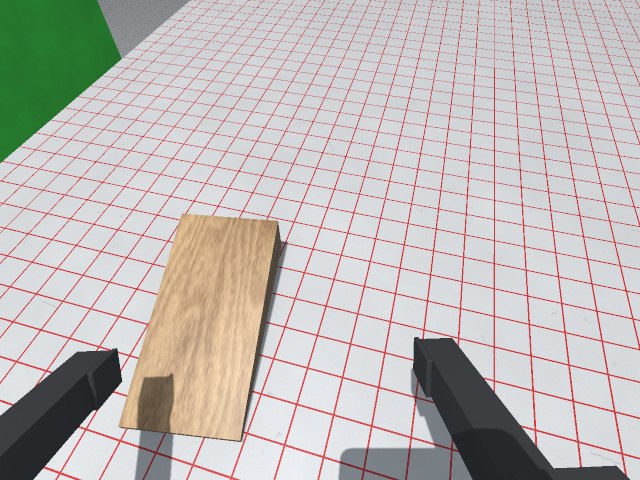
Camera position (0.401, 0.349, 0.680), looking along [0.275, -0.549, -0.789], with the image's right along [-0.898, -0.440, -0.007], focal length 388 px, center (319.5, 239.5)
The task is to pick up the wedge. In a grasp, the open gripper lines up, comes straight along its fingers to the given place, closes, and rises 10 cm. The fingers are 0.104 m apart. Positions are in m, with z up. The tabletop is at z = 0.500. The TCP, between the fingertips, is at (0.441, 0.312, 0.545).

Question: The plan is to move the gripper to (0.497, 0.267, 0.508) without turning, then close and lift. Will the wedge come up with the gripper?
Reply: Yes

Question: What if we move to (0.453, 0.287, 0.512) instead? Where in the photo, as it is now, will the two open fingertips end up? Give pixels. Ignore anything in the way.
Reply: (168, 332) and (392, 324)

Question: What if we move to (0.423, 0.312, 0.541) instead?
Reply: (165, 391) and (461, 380)
